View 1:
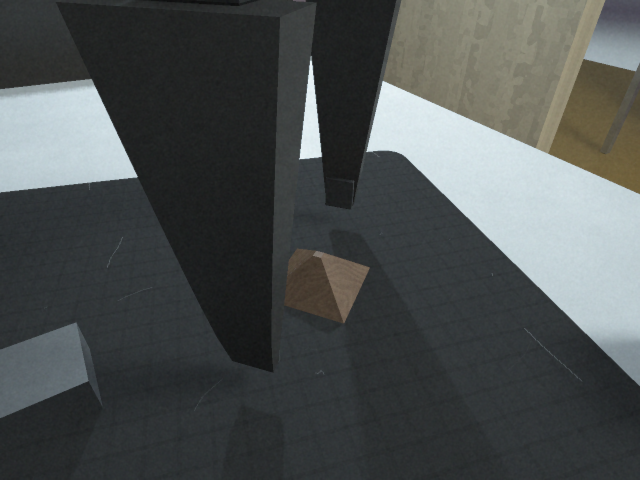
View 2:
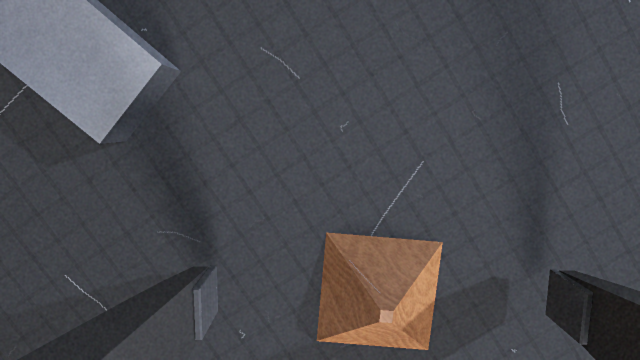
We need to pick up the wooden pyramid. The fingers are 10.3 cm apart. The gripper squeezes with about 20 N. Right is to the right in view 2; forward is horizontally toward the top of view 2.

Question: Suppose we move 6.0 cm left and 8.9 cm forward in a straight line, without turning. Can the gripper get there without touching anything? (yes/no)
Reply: no
